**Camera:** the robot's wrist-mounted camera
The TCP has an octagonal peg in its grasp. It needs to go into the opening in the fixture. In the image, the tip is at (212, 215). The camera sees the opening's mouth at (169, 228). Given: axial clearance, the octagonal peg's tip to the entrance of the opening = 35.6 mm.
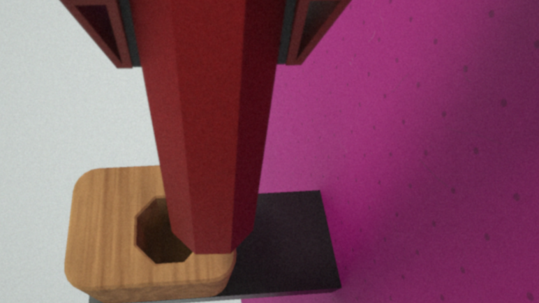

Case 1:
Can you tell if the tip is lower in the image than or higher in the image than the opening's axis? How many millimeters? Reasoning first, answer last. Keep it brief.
Tip at (212, 215), opening at (169, 228)
Gap along the axis ≈ 35.6 mm
Pushed straight in, it lands at (209, 239)
Its miss has a component of 10.3 px down in the image
Scale that way ≈ 2.18 px/mm
Offset = 10.3 / 2.18 = 4.7 mm
=> lower, 4.7 mm

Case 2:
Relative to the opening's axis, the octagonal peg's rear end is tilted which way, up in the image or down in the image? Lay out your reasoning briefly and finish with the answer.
Tip at (212, 215)
50 mm back along its center line: (210, 131)
If it were straight, that would be at (218, 161)
The difference has a component of 30.8 px up in the image
At about 3.16 px/mm, that's 30.8 / 3.16 = 9.7 mm
Its rear end leans asin(9.7 / 50) = 11° that way, so its tip points down in the image
=> up

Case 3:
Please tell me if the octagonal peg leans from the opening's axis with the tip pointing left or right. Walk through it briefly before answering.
Tip at (212, 215)
50 mm back along its center line: (210, 131)
If it were straight, that would be at (218, 161)
The difference has a component of 7.3 px left
At about 3.53 px/mm, that's 7.3 / 3.53 = 2.1 mm
Its rear end leans asin(2.1 / 50) = 2° that way, so its tip points right
=> right
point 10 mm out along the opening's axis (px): (167, 222)
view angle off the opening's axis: 16 degrees
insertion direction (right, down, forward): [-0.03, 0.52, 0.85]
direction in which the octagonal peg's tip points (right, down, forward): [0.01, 0.68, 0.74]
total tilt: 11 degrees
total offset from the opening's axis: 19.5 mm
